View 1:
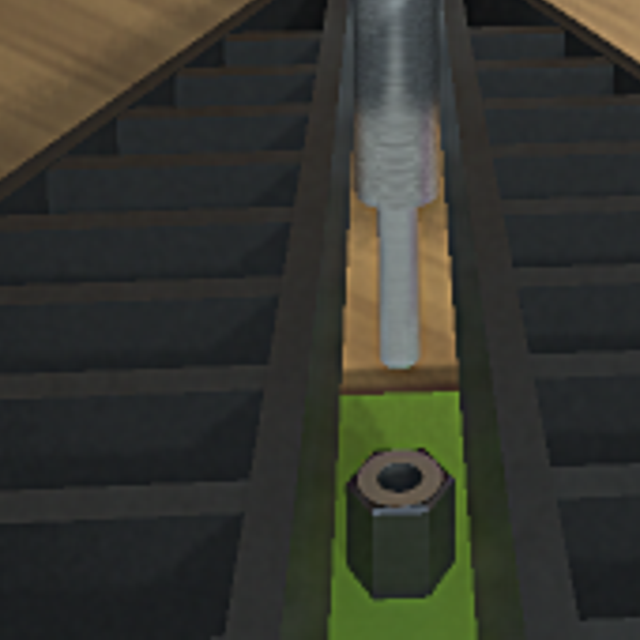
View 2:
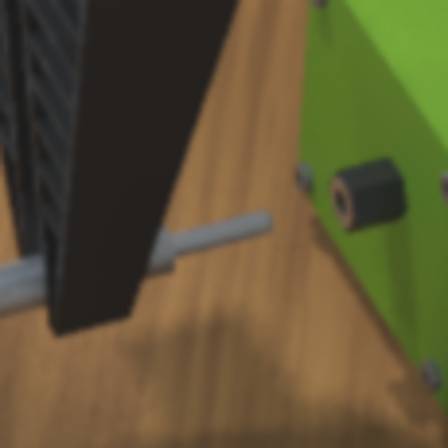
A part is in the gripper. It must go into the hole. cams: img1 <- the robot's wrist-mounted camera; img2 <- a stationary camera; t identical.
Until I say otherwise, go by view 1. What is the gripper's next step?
It's lined up and straight, so push it straight in.
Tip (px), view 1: (399, 361)
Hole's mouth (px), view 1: (399, 477)
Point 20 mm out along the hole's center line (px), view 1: (397, 291)
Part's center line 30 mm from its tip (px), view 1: (396, 70)
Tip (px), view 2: (269, 220)
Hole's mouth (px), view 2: (341, 202)
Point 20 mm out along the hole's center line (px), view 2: (227, 232)
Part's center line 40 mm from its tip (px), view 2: (38, 282)
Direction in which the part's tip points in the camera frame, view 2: [0.92, -0.27, 0.27]
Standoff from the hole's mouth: 13 mm
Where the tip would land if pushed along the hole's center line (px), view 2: (340, 201)
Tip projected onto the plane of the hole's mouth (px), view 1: (401, 478)
